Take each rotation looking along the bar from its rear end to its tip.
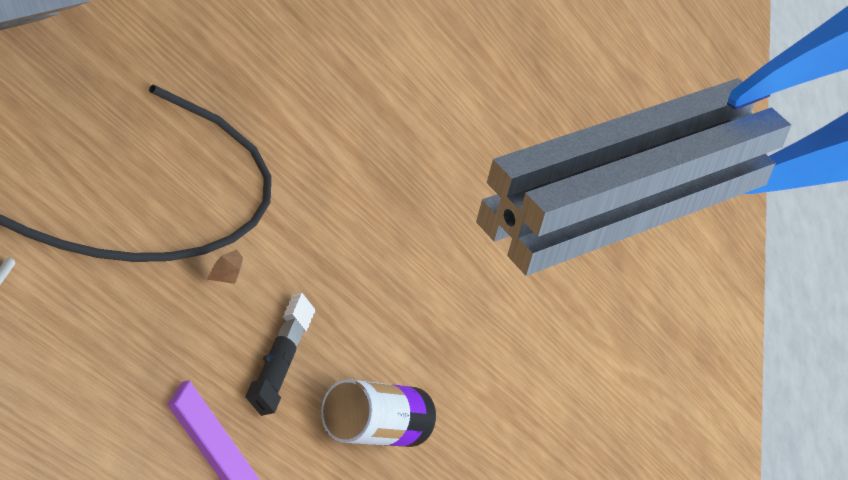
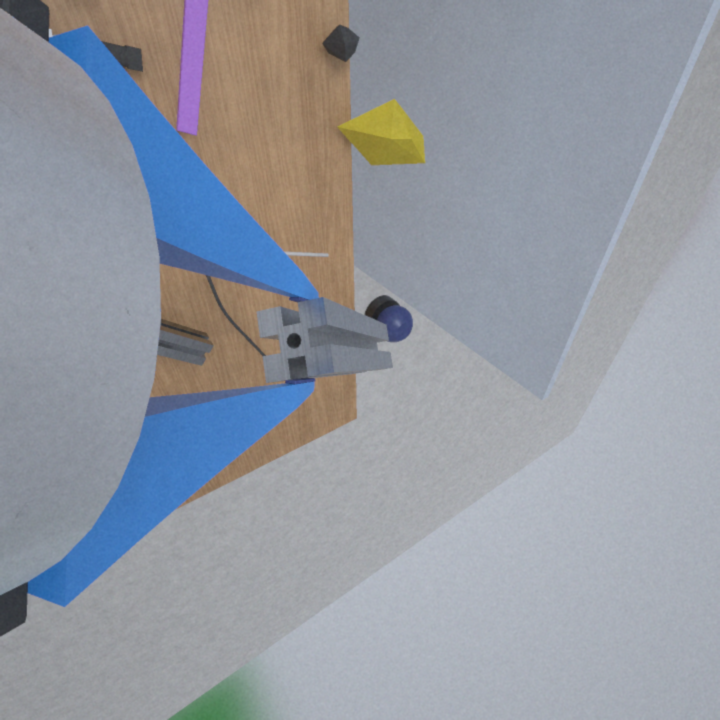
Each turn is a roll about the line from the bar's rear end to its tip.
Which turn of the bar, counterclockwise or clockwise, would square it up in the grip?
Clockwise
